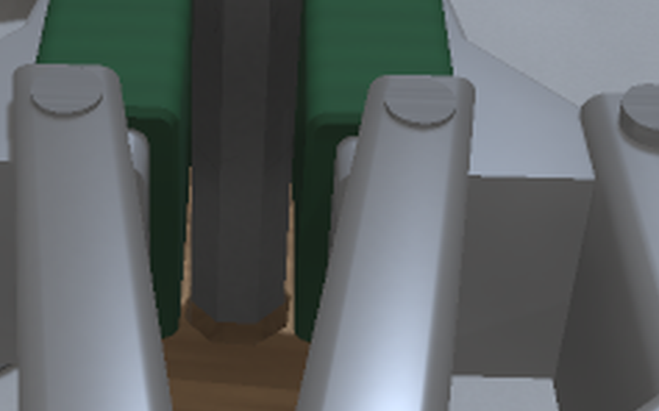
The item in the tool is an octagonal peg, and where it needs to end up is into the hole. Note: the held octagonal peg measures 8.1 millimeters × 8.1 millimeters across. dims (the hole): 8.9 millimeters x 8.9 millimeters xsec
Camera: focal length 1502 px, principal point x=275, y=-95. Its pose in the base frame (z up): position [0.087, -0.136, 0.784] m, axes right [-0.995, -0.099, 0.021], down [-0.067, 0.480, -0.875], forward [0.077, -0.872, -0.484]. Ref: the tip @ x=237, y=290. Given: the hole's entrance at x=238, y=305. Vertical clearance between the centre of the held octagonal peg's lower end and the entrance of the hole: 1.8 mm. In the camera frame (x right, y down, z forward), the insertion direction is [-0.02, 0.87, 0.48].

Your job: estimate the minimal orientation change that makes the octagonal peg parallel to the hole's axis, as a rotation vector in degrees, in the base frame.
[4, 1, 0]
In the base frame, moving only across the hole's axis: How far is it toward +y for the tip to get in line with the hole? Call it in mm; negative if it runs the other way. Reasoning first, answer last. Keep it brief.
Move to the right ≈ 0.0 mm, along [-0.99, -0.11, 0.00]
Move away from the viewer ≈ 0.0 mm, along [0.11, -0.99, 0.00]
y: 0.0 × -0.11 + 0.0 × -0.99 = 0.0 mm
=> 0.0
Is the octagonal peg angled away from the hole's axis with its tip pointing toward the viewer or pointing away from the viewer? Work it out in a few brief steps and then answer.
Tip at x=237, y=290
30 mm back along its center line: x=246, y=17
If it were straight, that would be at x=241, y=1
The difference has a component of 14.6 px toward the viewer
At about 7.03 px/mm, that's 14.6 / 7.03 = 2.1 mm
Its back end leans asin(2.1 / 30) = 4° that way, so its tip points away from the viewer
=> away
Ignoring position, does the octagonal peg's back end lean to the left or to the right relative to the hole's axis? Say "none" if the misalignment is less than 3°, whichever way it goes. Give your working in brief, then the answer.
Tip at x=237, y=290
30 mm back along its center line: x=246, y=17
If it were straight, that would be at x=241, y=1
The difference has a component of 5.5 px to the right
At about 12.93 px/mm, that's 5.5 / 12.93 = 0.4 mm
Its back end leans asin(0.4 / 30) = 1° that way, so its tip points to the left
=> none
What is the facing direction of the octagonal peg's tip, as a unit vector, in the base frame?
[0.02, -0.07, -1.00]
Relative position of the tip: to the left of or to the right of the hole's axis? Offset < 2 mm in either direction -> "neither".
neither
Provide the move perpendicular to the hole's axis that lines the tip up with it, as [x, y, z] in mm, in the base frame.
[0.0, 0.0, 0.0]
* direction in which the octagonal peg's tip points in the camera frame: [-0.04, 0.84, 0.54]
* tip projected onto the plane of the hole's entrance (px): x=237, y=305
